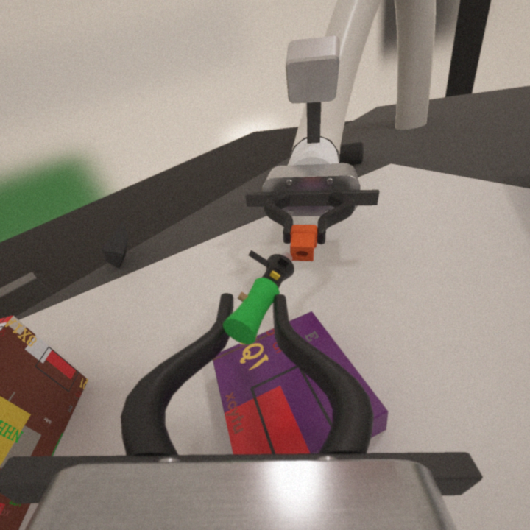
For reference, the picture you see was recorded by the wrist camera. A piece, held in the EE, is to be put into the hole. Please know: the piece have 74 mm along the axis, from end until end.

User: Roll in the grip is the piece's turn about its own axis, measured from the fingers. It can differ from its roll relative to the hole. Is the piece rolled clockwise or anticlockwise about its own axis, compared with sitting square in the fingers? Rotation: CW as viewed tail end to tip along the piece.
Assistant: Clockwise
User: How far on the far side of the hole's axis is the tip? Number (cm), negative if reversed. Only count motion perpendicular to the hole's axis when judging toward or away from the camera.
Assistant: 0.1
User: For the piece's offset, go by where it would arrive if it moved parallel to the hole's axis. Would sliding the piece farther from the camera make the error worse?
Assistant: Yes
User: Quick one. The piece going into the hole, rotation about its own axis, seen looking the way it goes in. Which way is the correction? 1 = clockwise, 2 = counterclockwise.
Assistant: 2
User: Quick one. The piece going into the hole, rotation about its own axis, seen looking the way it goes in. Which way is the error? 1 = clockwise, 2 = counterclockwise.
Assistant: 1
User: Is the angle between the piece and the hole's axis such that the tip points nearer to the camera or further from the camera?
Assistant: Further
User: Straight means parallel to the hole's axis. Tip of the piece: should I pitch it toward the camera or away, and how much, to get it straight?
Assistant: Toward, 10°
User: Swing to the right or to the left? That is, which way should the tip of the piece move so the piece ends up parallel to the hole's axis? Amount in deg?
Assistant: Left, 9 deg
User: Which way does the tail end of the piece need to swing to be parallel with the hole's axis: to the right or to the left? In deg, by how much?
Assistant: Right, 9 deg
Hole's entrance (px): (301, 254)
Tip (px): (287, 255)
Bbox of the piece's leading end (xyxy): [282, 251, 292, 259]
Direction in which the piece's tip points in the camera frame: [0.31, -0.44, 0.84]
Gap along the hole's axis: 0.2 cm
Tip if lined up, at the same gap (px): (301, 256)
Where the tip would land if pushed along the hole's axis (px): (287, 253)
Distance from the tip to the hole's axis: 0.9 cm
